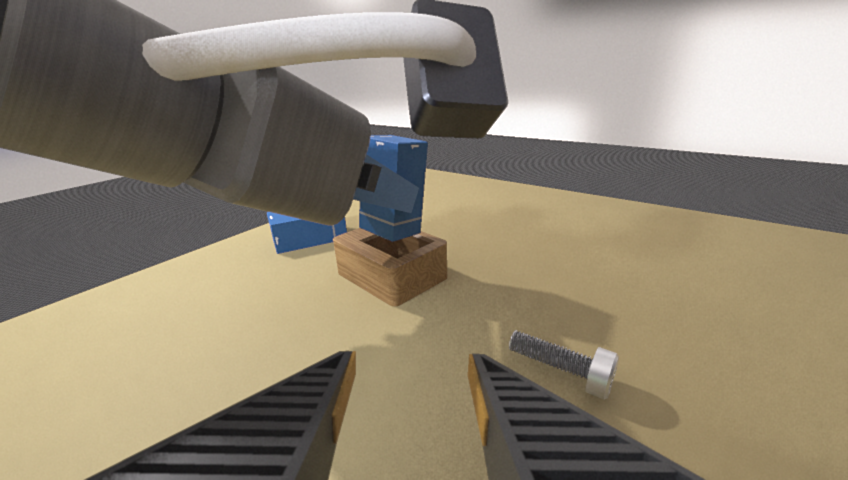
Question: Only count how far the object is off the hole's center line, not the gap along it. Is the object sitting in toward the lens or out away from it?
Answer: in

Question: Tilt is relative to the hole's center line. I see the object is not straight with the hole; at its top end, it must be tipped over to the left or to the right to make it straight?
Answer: It must be tipped to the left.

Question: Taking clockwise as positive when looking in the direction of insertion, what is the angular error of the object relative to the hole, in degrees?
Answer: -4°

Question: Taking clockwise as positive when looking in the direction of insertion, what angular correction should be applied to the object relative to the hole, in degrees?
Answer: 4°

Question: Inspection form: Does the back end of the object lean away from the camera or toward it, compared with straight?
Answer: The back end leans 4° away from the camera.

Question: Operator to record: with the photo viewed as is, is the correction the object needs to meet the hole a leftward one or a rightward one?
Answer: Rightward

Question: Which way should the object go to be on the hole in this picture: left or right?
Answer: right
